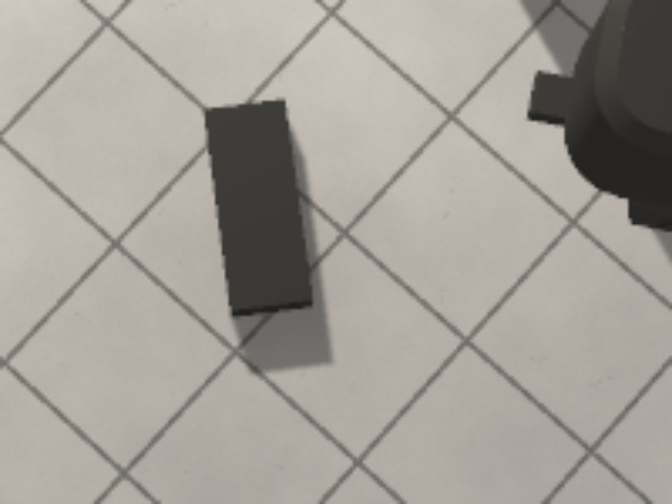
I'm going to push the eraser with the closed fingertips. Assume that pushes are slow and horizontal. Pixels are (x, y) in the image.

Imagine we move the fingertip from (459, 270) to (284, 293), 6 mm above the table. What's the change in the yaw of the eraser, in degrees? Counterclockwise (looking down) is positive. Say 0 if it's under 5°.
-22

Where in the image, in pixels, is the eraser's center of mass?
(258, 208)

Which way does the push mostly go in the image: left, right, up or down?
left
